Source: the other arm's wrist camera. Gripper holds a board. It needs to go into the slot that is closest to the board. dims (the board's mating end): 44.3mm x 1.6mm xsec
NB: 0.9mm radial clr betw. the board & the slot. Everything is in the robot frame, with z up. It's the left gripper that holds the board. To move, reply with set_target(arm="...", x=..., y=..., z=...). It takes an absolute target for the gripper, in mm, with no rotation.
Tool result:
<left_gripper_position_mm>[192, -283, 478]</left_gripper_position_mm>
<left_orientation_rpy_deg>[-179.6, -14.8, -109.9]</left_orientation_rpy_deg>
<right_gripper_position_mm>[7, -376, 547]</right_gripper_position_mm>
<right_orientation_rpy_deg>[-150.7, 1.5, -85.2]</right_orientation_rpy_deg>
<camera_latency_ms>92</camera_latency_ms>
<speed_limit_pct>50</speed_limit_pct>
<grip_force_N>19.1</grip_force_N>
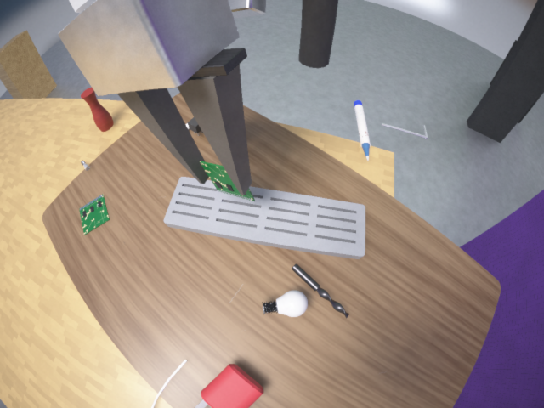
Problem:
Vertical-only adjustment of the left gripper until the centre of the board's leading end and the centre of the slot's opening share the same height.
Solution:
set_target(arm="left", x=192, y=-283, z=442)
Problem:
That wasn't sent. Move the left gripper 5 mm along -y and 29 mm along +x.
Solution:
set_target(arm="left", x=221, y=-288, z=478)
